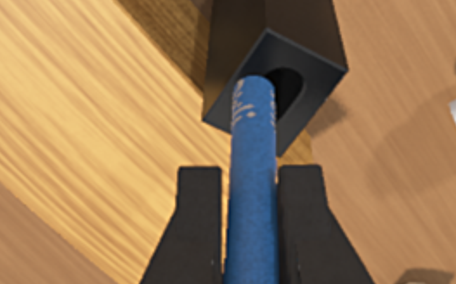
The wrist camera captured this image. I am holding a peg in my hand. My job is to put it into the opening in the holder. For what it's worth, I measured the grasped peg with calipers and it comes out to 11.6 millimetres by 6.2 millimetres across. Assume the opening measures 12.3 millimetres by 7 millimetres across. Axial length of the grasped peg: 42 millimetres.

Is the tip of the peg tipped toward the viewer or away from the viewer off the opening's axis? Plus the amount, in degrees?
0°
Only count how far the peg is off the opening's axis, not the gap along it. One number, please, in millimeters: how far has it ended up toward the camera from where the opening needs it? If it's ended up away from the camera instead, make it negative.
+3.9 mm
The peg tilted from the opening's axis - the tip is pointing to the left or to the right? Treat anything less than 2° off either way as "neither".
neither
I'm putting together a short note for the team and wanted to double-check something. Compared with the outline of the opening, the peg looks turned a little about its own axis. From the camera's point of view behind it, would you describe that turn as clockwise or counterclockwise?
Counterclockwise
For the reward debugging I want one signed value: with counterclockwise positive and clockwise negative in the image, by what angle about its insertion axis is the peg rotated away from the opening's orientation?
30°
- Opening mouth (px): (273, 98)
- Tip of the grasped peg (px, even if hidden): (253, 105)
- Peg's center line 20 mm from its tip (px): (252, 191)
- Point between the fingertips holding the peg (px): (248, 206)
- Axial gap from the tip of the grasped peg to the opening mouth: 7.5 mm
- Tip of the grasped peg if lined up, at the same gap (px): (275, 124)
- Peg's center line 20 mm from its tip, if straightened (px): (254, 190)
